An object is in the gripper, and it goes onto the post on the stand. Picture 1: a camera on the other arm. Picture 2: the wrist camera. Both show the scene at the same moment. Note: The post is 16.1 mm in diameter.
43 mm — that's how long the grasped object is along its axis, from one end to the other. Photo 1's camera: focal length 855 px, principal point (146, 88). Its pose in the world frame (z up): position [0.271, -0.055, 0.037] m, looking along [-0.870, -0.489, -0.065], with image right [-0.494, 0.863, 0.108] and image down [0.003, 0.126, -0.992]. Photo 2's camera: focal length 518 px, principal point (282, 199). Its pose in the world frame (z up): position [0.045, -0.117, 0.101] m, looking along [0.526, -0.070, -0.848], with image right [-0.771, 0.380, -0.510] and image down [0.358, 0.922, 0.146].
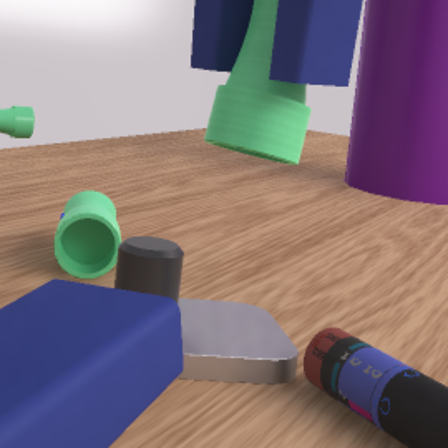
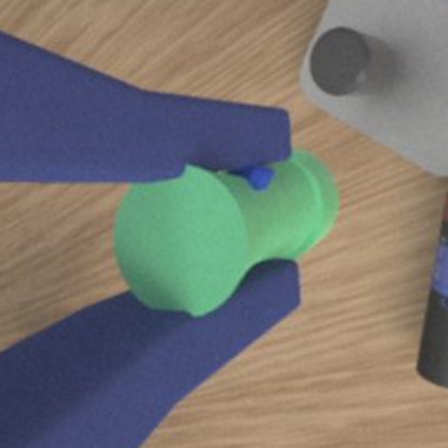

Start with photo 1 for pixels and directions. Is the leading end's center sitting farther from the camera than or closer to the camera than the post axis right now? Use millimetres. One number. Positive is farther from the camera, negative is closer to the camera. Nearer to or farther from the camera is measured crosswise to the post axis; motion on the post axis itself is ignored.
-21.0
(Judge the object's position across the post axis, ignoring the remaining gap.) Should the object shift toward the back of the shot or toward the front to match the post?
Toward the back
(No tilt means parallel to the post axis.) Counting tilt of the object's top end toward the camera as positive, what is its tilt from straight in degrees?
-10°
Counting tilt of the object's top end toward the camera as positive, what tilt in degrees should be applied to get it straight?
10°
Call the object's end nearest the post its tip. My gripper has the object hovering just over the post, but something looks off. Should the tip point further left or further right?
Further right.
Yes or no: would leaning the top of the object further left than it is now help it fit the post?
yes
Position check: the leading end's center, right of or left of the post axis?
Right
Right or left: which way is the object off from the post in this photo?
It's off to the right.
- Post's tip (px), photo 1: (151, 243)
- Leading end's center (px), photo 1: (250, 153)
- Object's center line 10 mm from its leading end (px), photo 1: (261, 108)
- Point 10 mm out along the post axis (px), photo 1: (156, 202)
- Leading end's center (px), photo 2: (287, 199)
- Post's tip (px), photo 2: (336, 61)
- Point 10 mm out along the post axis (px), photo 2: (317, 57)
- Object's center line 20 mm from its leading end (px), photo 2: (249, 214)
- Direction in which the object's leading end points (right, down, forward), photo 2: [0.32, -0.12, 0.94]
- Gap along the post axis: 27.4 mm
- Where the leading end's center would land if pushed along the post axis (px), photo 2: (343, 182)
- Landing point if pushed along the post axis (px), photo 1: (235, 277)
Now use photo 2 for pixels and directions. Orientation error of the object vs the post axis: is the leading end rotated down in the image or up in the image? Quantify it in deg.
2° down
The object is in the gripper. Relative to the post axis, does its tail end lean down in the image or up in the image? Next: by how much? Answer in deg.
2° up
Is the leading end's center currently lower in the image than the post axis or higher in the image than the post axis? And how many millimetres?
29.0 mm lower
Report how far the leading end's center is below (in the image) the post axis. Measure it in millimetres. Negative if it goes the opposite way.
29.0
